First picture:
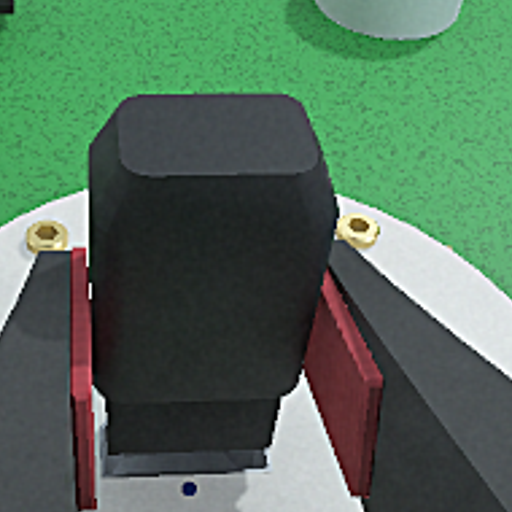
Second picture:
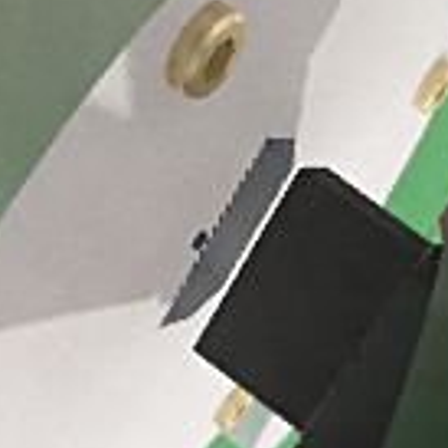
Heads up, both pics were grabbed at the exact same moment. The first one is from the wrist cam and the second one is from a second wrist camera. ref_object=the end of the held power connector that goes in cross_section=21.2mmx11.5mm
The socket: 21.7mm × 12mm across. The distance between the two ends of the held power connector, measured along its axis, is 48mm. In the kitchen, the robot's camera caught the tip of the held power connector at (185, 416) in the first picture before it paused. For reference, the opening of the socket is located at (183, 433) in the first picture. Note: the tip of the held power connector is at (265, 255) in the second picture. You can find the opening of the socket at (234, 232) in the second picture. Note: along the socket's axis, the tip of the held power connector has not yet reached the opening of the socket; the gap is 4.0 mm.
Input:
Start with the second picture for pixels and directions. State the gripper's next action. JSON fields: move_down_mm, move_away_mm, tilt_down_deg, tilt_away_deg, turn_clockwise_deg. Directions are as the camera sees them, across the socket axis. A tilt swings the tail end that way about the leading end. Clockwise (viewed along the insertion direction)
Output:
{"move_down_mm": 0.0, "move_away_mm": 0.0, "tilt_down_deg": 0, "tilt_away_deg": 0, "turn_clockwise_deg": 0}
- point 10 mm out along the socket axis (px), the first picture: (187, 389)
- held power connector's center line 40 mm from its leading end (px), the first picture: (209, 192)
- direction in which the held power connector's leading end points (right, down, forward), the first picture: [-0.03, 0.68, 0.73]
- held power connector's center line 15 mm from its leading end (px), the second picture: (383, 343)
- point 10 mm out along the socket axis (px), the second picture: (312, 290)
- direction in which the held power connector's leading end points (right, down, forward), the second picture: [-0.78, -0.61, 0.13]
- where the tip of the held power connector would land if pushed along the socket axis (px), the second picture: (234, 232)
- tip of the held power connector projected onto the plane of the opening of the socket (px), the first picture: (183, 433)
